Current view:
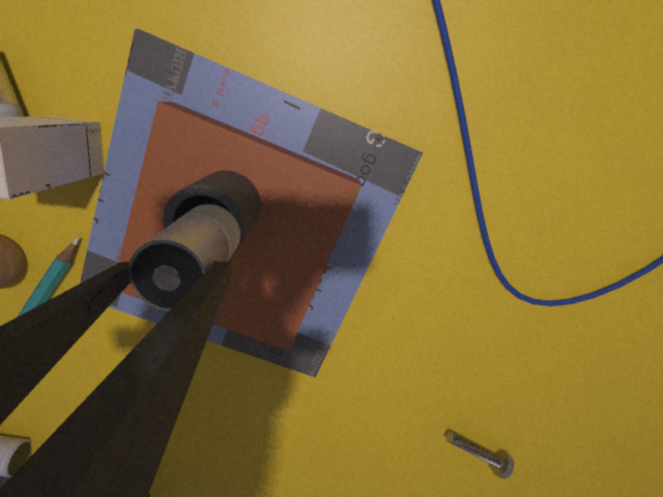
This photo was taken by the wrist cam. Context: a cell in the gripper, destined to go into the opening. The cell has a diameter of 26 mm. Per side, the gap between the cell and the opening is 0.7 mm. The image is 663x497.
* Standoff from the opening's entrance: 0.1 mm
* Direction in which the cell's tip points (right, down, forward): [0.00, -0.33, 0.94]

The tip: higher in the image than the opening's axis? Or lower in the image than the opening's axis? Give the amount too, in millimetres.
Lower, 3.3 mm
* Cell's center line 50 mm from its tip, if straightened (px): (167,277)
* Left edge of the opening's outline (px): (173,225)
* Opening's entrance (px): (203,225)
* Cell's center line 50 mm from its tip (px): (167,277)

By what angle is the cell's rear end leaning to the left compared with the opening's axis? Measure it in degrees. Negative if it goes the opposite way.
0.0
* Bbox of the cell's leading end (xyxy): [182, 204, 240, 259]
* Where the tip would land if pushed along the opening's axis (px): (211,232)
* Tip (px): (211,232)
